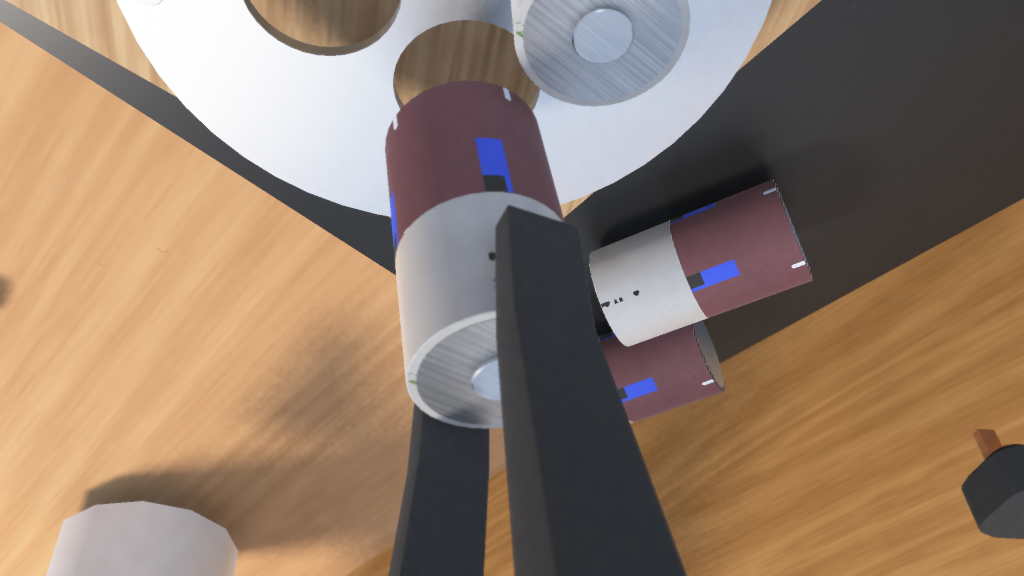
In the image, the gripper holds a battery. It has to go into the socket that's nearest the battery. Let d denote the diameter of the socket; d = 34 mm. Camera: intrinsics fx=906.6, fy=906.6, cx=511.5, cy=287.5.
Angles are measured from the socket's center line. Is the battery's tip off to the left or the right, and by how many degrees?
The left, 6°

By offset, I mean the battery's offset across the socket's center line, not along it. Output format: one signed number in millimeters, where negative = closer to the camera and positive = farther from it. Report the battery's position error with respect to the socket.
-1

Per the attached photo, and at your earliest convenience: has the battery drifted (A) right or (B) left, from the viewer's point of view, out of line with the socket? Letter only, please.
B
